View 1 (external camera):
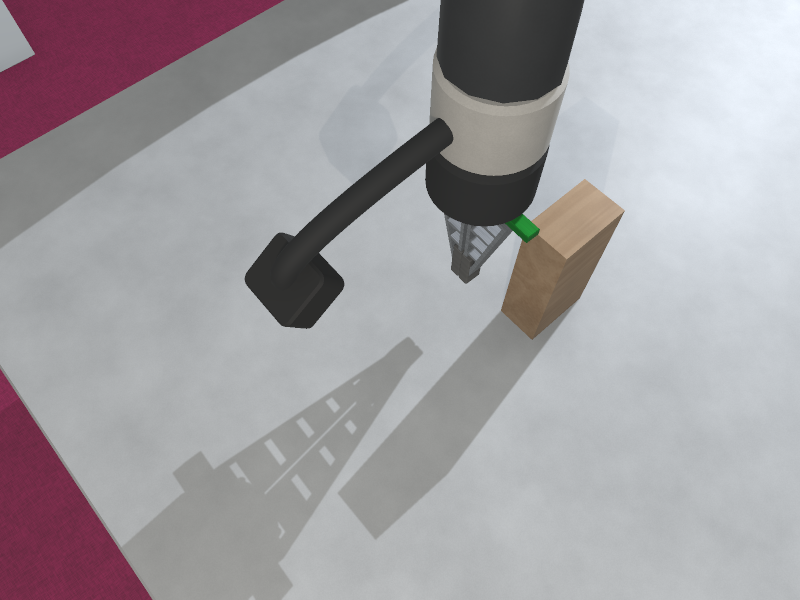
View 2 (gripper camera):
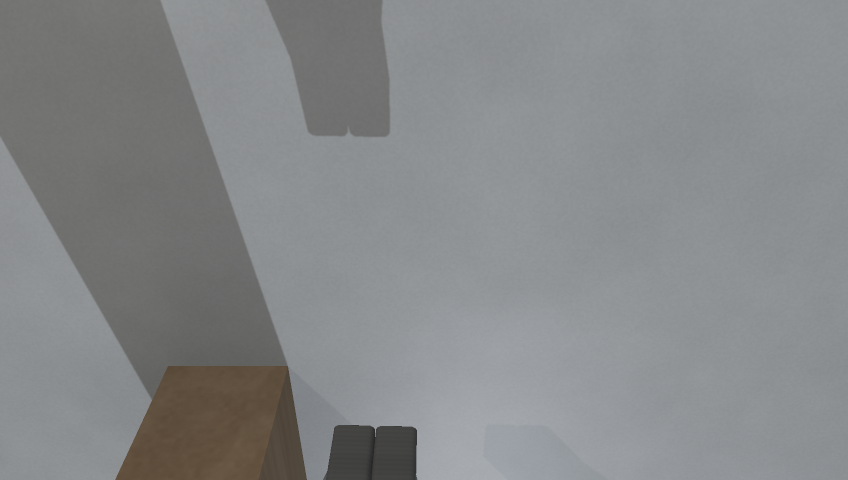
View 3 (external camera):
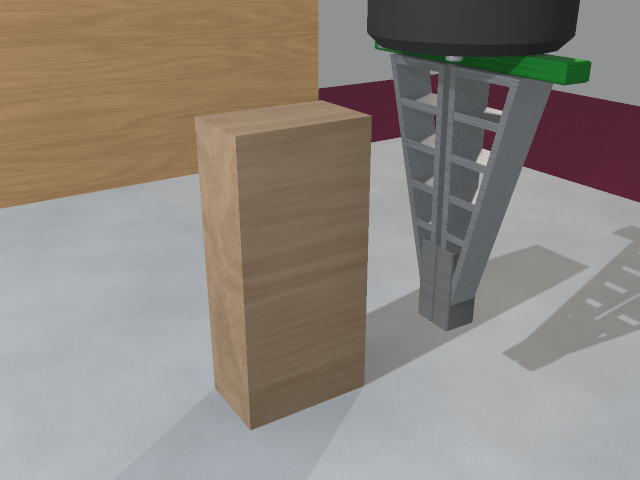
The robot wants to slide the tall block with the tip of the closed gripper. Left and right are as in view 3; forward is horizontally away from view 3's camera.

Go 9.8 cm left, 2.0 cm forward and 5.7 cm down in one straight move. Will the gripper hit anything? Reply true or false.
true
